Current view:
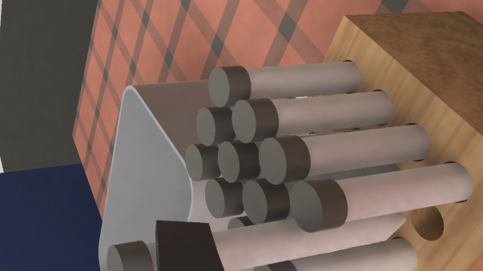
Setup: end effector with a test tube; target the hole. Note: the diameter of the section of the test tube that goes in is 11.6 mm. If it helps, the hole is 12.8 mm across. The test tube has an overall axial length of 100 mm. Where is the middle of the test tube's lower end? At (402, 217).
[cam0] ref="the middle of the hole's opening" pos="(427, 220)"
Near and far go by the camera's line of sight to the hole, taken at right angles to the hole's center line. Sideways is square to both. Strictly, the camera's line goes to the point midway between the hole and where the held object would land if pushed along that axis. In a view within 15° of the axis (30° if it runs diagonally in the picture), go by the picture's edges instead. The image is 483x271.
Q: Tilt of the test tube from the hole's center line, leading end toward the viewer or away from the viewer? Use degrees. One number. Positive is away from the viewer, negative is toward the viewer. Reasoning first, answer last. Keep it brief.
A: If it were straight, the test tube would be seen about 46° from end-on
It's seen about 47° from end-on
Its tail end leans 47 - 46 = 1° away from the viewer, so its leading end points toward the viewer
Answer: -1

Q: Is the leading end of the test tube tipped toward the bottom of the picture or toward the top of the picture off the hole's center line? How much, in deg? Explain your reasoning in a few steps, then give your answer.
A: Leading end at (402, 217)
50 mm back along its center line: (272, 242)
If it were straight, that would be at (273, 242)
The difference has a component of 0.1 px toward the top of the picture
At about 3.53 px/mm, that's 0.1 / 3.53 = 0.0 mm
Its tail end leans asin(0.0 / 50) = 0° that way
Answer: 0 degrees

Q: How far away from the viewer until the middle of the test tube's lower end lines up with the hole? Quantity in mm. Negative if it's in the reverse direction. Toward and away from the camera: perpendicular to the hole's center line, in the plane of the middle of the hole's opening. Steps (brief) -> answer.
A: Leading end at (402, 217), hole at (427, 220)
Gap along the axis ≈ 6.7 mm
Pushed straight in, it lands at (418, 214)
Its miss has a component of 6.3 px away from the viewer
Scale that way ≈ 2.36 px/mm
Offset = 6.3 / 2.36 = 2.7 mm
Answer: -2.7
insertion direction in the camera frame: [0.93, -0.06, 0.35]
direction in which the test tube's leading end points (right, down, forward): [0.94, -0.07, 0.34]
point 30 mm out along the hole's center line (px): (353, 235)
